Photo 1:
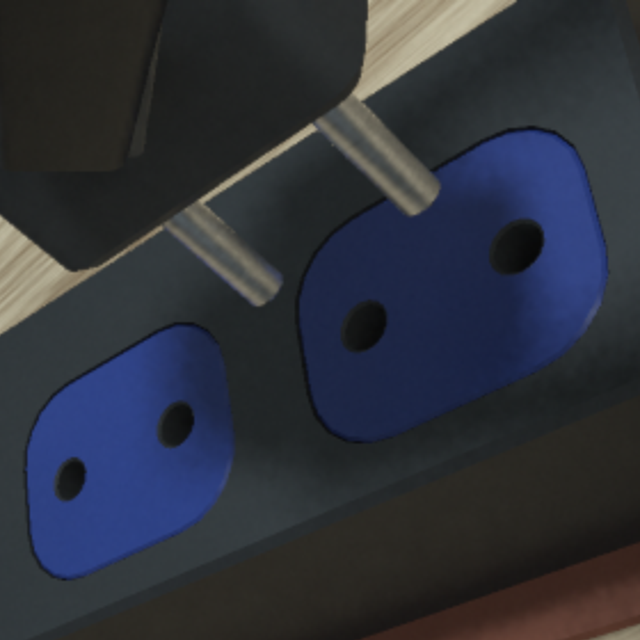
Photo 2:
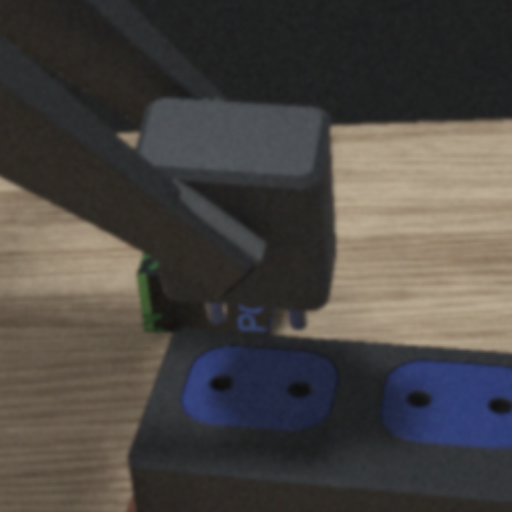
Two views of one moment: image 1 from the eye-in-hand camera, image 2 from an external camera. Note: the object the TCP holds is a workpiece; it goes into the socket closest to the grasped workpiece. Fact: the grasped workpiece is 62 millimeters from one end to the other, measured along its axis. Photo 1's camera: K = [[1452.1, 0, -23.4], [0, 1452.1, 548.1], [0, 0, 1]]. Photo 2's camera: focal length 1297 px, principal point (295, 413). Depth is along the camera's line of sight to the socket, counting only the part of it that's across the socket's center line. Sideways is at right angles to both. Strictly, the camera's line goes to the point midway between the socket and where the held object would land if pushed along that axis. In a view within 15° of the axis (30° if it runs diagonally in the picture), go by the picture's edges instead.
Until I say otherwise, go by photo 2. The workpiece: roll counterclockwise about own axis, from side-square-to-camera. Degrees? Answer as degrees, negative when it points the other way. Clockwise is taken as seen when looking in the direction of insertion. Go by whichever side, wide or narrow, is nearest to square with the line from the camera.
-16
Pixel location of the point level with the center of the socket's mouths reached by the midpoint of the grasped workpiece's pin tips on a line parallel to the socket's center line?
(262, 379)
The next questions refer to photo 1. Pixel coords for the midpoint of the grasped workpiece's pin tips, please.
(343, 247)
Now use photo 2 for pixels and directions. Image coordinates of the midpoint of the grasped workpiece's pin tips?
(258, 320)
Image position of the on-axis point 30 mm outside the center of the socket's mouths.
(253, 284)
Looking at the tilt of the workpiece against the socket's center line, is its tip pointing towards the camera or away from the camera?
away
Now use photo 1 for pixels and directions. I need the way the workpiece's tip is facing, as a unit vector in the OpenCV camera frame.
[0.74, 0.49, 0.45]
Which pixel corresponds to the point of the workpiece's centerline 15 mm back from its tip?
(244, 155)
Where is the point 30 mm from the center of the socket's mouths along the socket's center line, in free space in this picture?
(263, 180)
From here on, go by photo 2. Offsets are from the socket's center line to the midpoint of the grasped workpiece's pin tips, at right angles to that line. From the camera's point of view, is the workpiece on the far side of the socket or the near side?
The far side
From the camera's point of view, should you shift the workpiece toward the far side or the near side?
The near side
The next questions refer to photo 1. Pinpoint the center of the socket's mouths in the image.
(436, 288)
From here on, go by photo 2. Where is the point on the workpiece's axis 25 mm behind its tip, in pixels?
(248, 254)
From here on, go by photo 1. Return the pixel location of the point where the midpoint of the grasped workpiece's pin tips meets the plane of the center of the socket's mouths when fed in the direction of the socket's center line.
(440, 307)
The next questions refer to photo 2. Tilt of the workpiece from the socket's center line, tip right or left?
right
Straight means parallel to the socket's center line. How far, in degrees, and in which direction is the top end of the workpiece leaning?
3° to the left
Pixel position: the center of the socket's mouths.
(260, 386)
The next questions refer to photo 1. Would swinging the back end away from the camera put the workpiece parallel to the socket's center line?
no
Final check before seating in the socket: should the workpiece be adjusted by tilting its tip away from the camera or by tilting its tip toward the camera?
It should be adjusted by tilting its tip 15° away from the camera.
